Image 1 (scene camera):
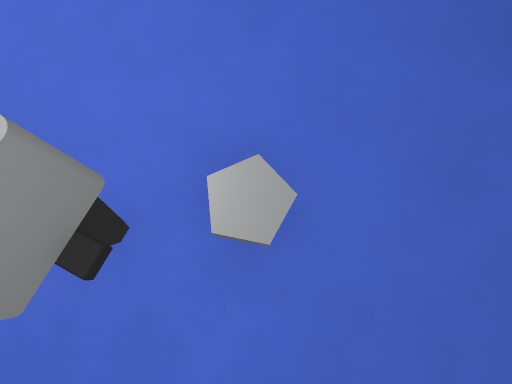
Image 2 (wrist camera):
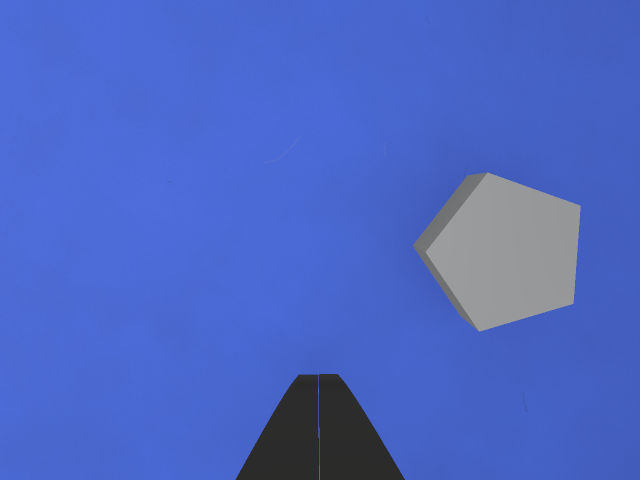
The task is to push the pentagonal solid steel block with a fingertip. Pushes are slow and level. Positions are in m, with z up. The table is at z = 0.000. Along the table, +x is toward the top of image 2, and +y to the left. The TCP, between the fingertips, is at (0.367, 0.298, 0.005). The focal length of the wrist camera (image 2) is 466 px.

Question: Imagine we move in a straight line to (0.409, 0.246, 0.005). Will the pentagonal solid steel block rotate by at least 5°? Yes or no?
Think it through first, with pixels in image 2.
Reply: The push goes from (318, 385) to (466, 268).
In image 2, it goes mostly right.
The center of mass is at (497, 250). Projected to the push's height, it's at (491, 248).
The push's line passes through the center of mass.
Pushing right, through the center of mass, slides it with almost no turn.
Answer: No
